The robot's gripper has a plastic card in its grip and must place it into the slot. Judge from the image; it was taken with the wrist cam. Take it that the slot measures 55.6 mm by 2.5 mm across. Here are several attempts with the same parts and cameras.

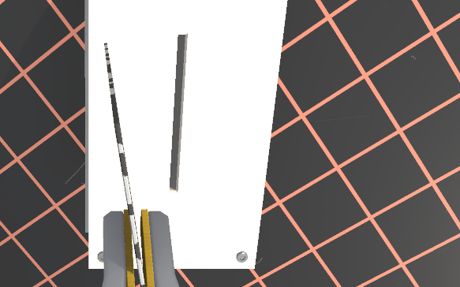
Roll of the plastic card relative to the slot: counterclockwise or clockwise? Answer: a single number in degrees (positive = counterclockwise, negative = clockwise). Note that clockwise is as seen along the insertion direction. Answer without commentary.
+10

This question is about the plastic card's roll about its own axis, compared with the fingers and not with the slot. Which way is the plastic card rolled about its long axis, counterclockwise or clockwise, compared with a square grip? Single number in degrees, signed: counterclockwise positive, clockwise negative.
+10

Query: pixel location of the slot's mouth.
(177, 117)

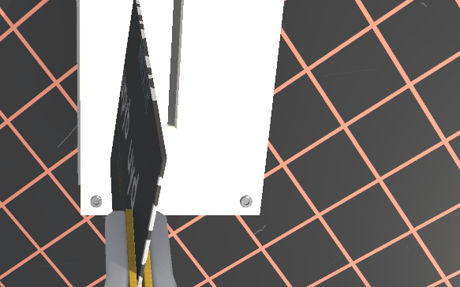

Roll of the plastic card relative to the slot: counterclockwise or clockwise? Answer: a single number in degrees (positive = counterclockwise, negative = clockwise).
-6

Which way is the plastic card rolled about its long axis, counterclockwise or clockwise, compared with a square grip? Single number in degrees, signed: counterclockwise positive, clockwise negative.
-6

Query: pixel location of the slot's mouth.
(175, 43)

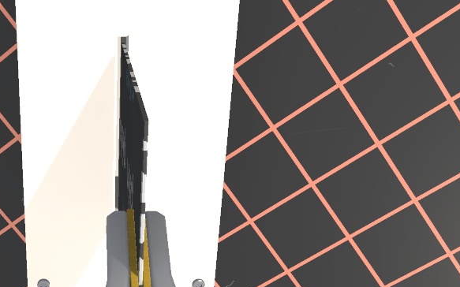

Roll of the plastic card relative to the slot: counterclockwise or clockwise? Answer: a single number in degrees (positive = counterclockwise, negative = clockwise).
0

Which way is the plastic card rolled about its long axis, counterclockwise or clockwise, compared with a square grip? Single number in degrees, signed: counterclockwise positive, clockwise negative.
0

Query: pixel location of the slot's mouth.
(120, 129)

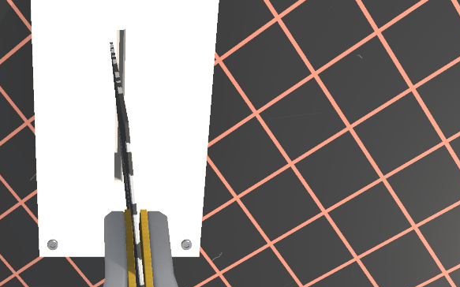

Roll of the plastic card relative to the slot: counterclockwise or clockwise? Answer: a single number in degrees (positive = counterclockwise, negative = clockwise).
+7

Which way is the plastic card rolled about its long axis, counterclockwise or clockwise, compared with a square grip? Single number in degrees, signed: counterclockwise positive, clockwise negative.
+7

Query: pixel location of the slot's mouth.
(118, 109)

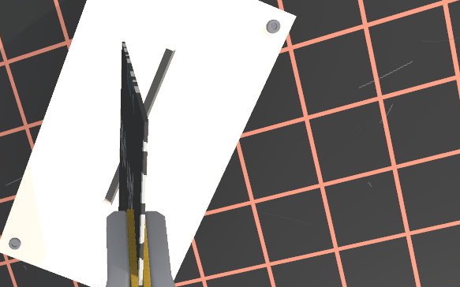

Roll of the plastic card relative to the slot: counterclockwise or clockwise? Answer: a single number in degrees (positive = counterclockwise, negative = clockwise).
+21

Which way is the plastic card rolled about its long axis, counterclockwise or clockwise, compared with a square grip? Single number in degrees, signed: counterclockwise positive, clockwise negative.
0

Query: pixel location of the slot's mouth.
(137, 128)

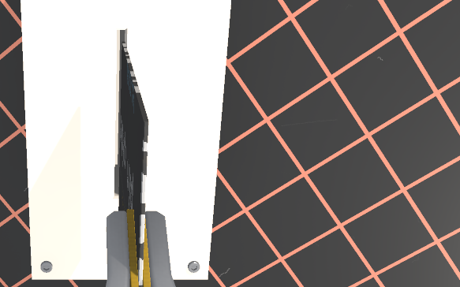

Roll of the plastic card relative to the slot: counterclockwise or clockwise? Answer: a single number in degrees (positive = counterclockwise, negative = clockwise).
0

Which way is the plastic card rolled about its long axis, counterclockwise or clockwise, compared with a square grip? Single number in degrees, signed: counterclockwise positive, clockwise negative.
0

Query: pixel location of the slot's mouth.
(119, 117)

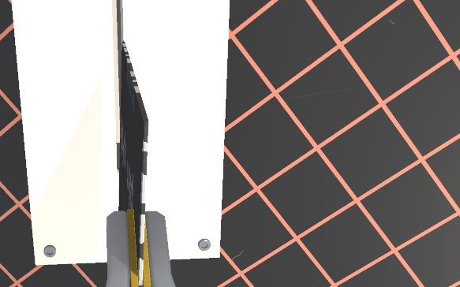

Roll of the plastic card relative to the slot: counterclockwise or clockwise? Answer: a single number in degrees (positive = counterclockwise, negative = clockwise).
-3

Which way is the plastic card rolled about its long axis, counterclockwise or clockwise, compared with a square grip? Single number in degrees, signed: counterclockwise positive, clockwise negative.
0

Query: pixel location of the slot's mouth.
(118, 89)

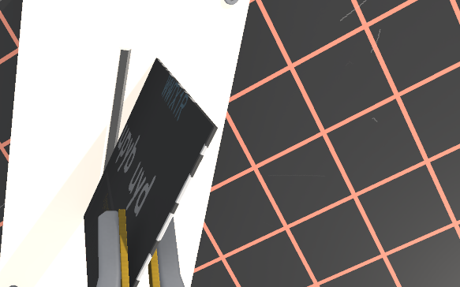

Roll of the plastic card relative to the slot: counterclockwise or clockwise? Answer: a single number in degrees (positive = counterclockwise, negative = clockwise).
-16

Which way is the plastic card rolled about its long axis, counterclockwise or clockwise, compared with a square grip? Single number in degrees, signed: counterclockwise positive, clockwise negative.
-23

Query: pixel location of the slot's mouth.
(111, 142)
